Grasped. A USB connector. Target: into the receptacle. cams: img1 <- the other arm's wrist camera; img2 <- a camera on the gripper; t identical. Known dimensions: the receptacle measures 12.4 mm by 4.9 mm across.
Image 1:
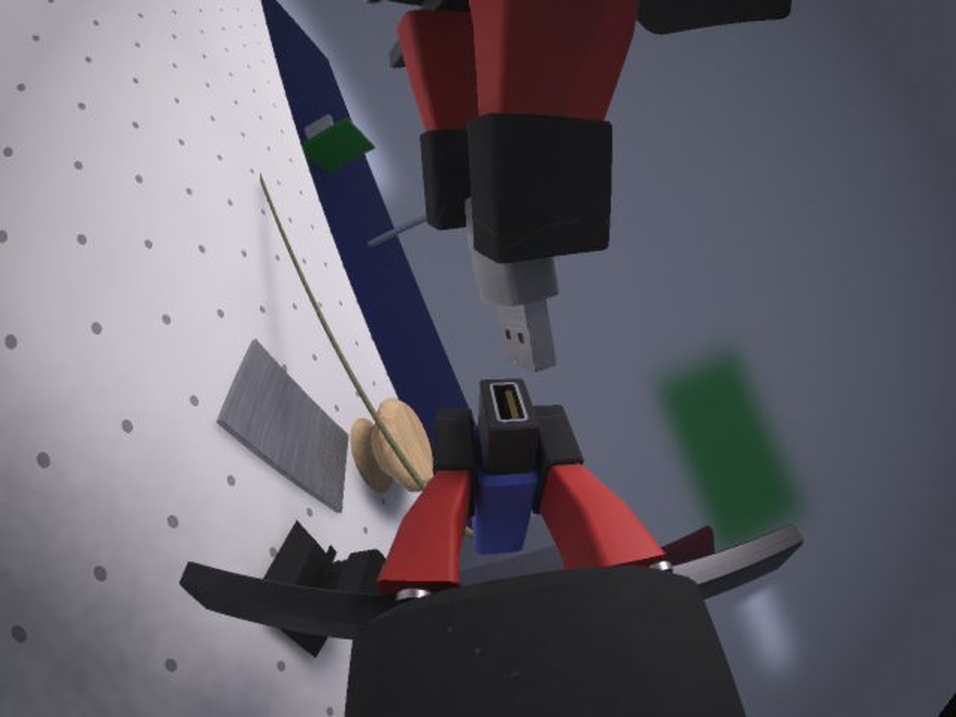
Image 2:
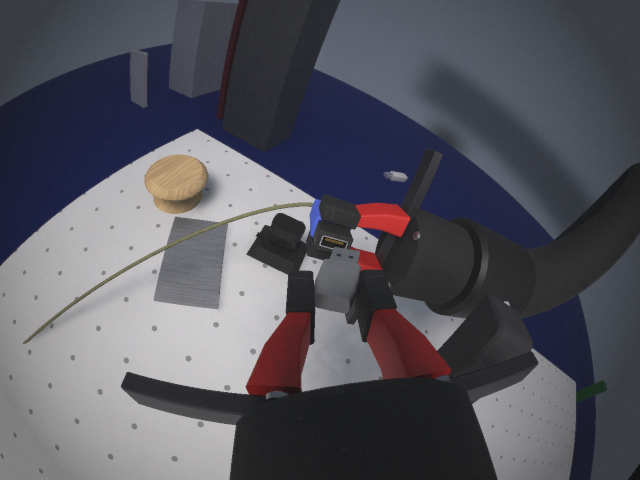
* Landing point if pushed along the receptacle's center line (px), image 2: (343, 240)
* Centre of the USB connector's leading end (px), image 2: (346, 252)
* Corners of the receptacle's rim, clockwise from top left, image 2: (323, 236), (347, 242), (343, 251), (320, 244)
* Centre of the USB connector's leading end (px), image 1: (530, 362)
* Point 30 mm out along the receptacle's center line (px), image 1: (517, 258)
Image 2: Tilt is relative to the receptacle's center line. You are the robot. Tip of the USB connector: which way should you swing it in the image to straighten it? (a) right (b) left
b
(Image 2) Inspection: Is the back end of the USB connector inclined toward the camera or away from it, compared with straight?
The back end is inclined 2° away from the camera.
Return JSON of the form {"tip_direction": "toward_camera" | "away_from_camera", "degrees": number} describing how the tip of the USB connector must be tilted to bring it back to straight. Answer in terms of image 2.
{"tip_direction": "away_from_camera", "degrees": 2}
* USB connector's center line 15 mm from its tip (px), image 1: (515, 282)
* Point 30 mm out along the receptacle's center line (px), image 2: (341, 280)
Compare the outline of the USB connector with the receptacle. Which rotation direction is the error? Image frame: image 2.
Counterclockwise
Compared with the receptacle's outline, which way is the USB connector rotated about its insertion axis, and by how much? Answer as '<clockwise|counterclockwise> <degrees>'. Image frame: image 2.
counterclockwise 17
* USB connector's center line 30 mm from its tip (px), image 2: (331, 300)
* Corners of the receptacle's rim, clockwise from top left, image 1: (492, 384), (514, 384), (525, 418), (500, 420)
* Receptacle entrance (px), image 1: (507, 400)
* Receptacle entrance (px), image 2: (333, 243)
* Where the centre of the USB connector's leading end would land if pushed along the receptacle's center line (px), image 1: (524, 411)
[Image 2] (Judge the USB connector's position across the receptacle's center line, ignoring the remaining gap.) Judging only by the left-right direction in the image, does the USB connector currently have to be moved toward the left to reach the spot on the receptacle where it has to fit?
Yes
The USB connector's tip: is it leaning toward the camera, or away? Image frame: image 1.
toward
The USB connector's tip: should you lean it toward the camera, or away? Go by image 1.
away
